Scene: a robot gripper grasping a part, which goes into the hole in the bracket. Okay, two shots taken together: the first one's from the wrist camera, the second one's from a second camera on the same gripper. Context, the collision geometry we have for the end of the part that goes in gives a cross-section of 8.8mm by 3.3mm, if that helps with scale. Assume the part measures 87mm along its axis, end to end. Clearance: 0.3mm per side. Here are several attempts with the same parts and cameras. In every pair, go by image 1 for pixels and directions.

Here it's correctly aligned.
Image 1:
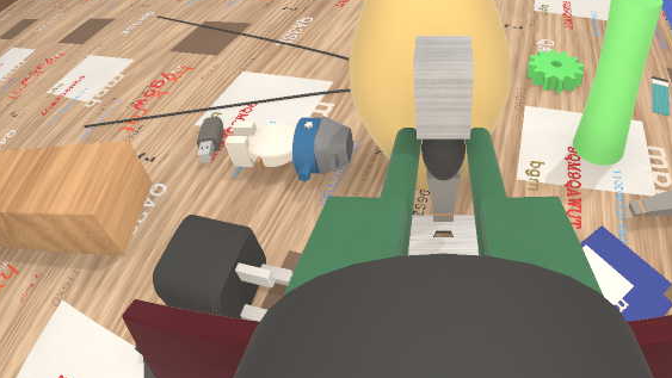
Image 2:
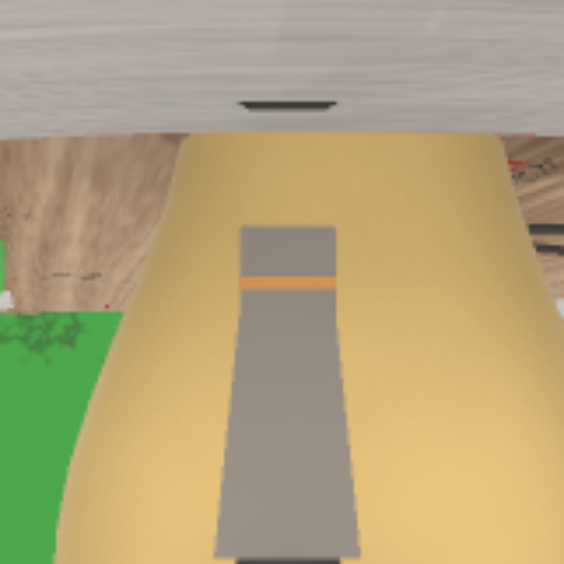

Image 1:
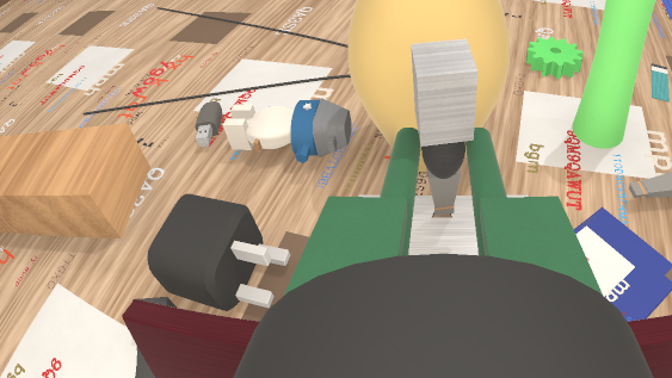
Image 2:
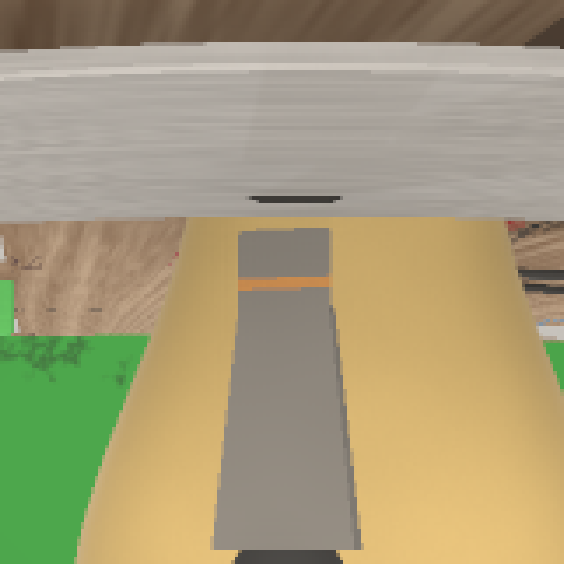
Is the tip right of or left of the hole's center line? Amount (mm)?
0.8 mm right

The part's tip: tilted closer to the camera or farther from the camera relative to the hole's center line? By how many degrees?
6° farther

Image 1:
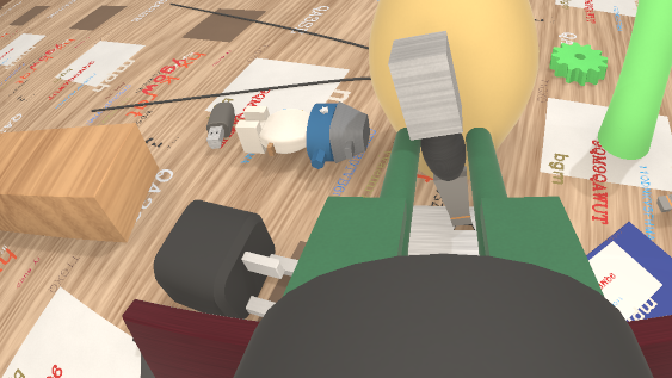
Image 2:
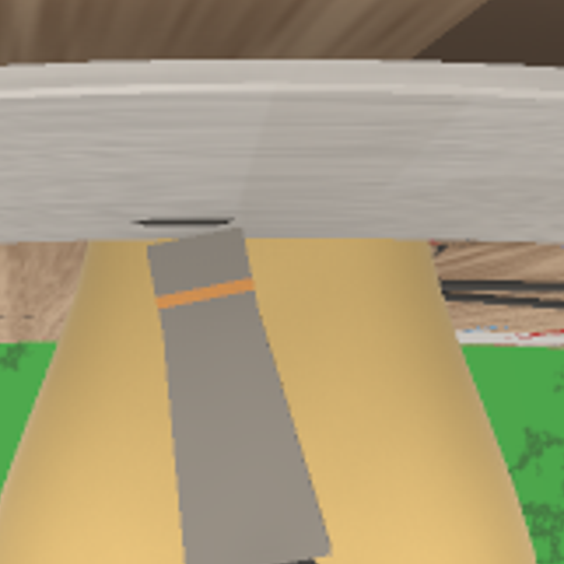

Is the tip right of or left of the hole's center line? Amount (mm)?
1.0 mm left

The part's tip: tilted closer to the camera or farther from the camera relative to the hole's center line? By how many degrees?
3° closer

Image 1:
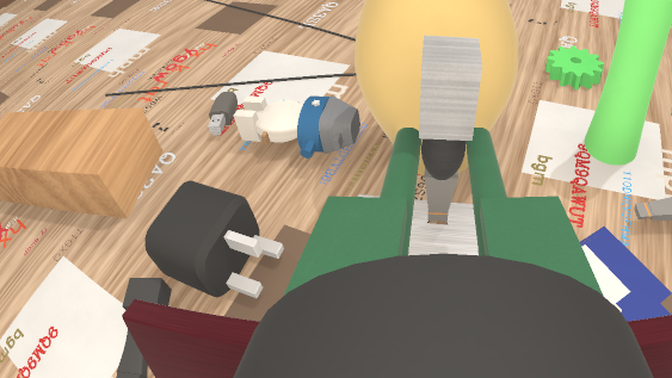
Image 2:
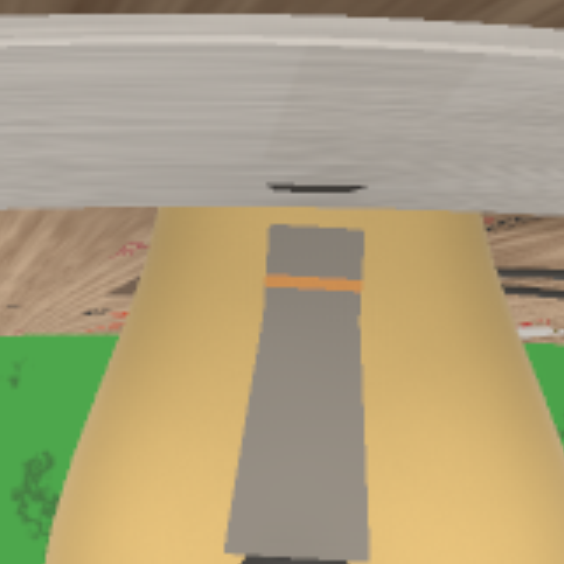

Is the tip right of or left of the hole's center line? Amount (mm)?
0.2 mm left

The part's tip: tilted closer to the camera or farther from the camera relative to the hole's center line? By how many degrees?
1° farther

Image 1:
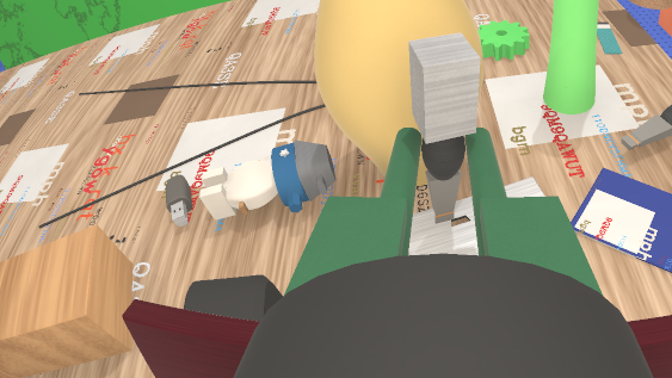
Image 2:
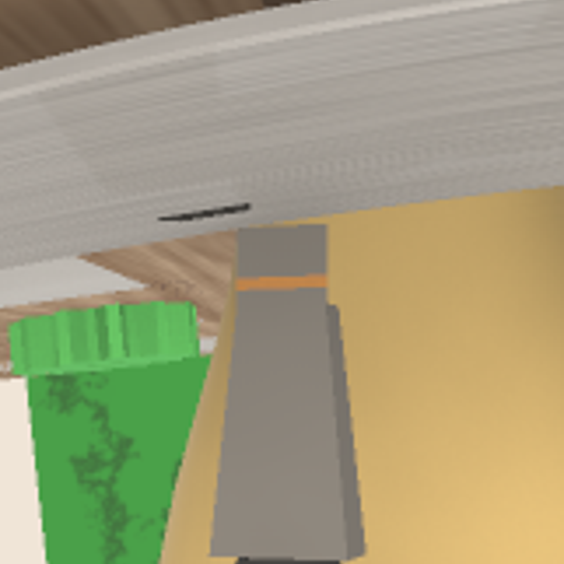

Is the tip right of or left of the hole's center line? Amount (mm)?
7.2 mm left

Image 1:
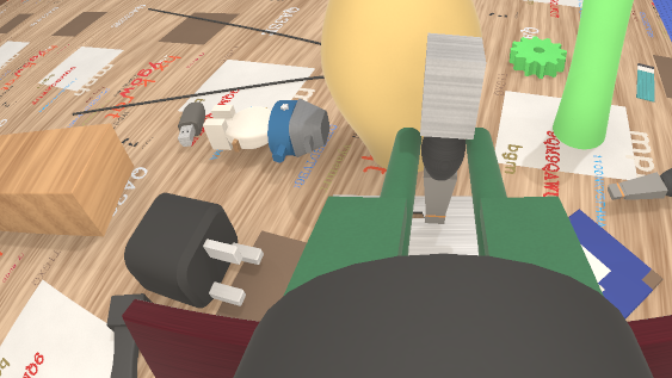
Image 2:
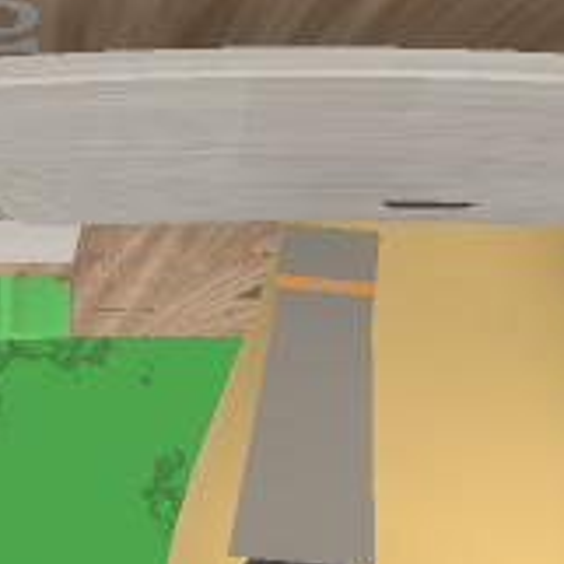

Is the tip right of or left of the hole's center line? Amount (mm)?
8.9 mm right

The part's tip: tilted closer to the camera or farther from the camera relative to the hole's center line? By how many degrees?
1° closer
